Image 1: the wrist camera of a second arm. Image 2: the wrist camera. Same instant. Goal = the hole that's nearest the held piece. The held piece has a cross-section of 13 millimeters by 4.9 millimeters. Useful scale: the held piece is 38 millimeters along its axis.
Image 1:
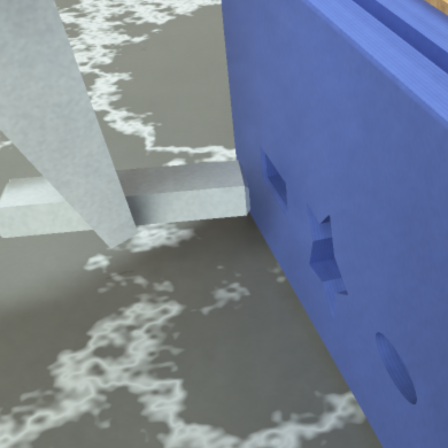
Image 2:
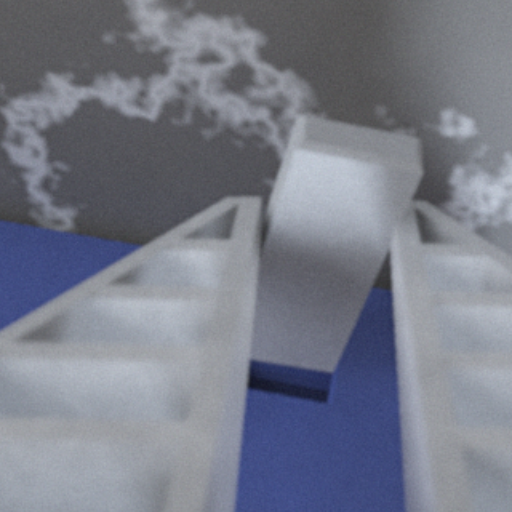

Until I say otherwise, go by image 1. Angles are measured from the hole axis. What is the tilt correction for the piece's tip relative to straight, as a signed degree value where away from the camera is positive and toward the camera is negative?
+8°
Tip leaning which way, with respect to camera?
Toward the camera.
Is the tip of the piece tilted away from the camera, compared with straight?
No
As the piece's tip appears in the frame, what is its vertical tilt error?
Tip tilted down
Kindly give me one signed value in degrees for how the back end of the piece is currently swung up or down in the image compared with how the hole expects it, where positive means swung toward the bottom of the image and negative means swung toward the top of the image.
-6°
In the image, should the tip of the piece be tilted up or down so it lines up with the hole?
up
